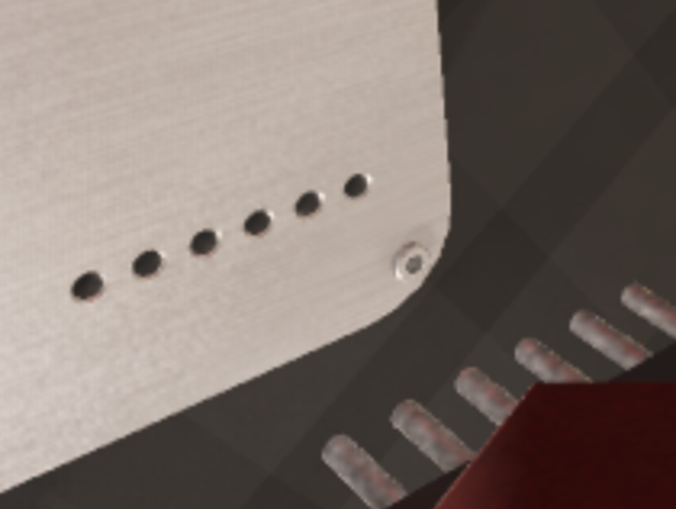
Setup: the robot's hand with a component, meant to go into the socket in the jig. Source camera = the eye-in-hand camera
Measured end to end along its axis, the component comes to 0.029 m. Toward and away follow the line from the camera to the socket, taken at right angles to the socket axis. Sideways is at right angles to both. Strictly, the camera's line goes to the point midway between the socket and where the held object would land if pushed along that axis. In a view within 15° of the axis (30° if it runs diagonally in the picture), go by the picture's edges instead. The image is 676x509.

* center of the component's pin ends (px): (497, 364)
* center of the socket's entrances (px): (232, 233)
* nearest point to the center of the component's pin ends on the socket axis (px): (483, 437)
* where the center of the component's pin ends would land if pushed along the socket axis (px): (242, 175)
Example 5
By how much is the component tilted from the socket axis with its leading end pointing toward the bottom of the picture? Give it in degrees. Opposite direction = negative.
-1
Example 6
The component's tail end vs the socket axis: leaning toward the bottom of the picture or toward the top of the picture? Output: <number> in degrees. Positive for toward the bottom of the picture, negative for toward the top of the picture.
+1
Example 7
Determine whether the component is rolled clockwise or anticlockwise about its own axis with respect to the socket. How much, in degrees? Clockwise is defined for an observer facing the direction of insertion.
0°
